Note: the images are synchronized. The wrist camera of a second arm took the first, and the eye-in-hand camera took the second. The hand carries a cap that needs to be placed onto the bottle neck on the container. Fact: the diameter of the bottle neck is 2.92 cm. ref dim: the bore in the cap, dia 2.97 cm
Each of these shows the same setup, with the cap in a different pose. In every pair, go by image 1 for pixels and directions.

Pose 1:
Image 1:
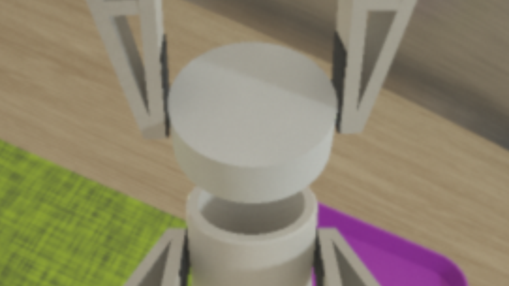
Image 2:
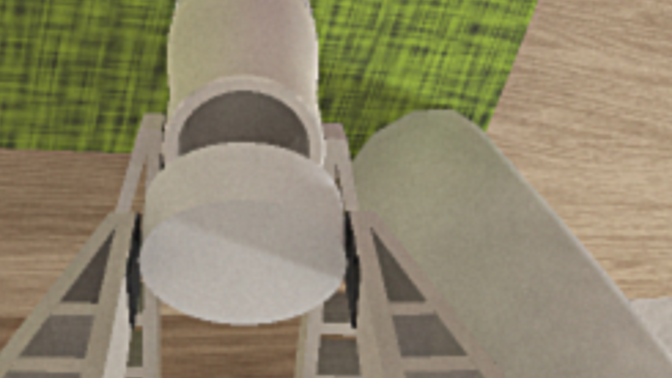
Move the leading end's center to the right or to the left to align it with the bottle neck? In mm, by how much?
0 mm
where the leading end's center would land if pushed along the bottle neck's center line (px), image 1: (252, 206)
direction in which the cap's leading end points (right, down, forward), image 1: [-0.01, 0.56, 0.83]
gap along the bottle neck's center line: 17 mm

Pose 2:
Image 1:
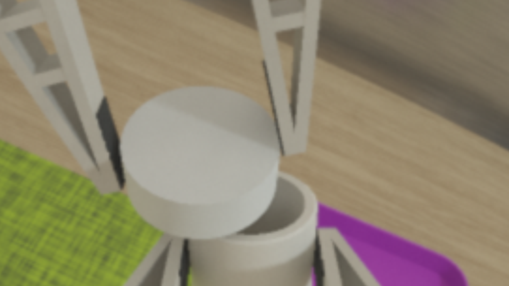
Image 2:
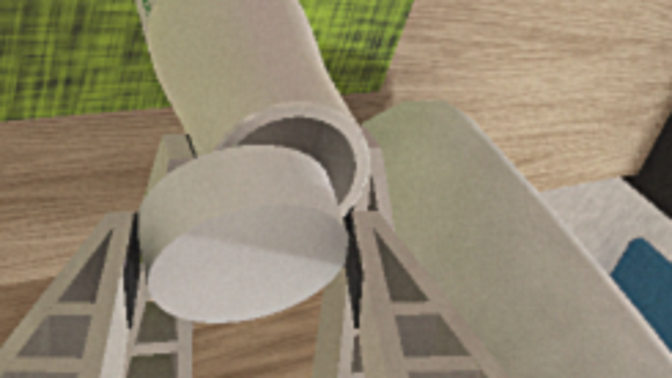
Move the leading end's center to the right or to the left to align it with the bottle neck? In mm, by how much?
right, 11 mm
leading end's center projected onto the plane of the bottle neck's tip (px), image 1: (202, 203)
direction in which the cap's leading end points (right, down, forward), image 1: [-0.05, 0.61, 0.79]
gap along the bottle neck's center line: 7 mm

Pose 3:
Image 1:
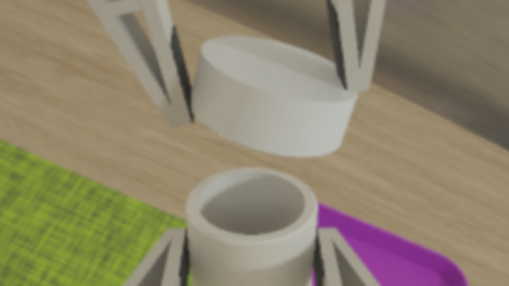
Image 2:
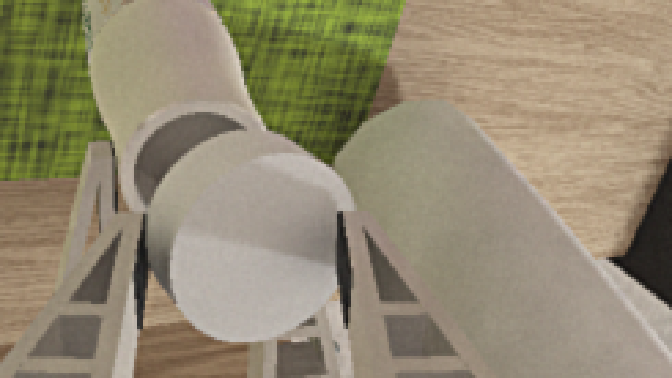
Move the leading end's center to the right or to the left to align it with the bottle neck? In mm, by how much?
left, 3 mm
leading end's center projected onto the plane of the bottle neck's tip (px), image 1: (265, 199)
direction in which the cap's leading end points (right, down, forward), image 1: [-0.24, 0.83, 0.50]
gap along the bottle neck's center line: 20 mm

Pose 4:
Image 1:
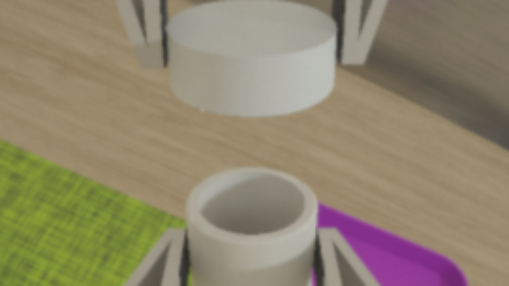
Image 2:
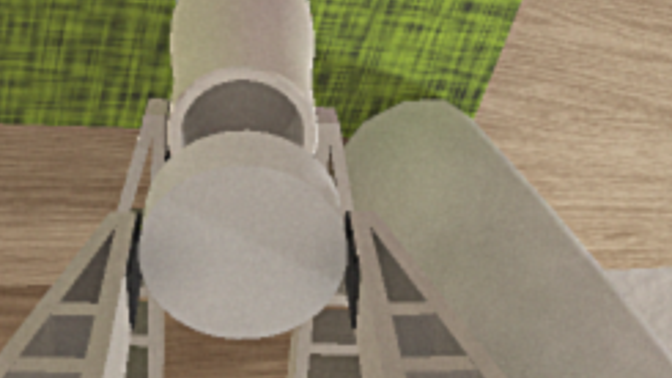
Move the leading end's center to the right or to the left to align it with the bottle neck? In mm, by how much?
0 mm
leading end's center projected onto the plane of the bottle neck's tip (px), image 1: (251, 201)
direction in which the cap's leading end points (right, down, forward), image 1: [0.00, 0.82, 0.57]
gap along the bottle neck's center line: 29 mm
